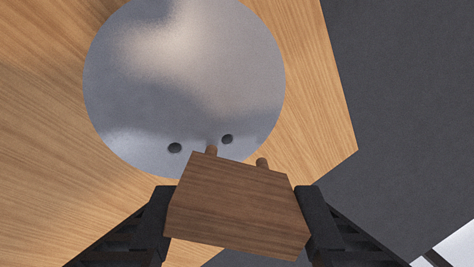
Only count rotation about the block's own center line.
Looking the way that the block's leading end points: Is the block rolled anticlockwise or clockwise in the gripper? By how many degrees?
Clockwise, 16 deg
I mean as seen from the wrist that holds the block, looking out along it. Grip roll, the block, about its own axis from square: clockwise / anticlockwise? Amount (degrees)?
Clockwise, 16 deg
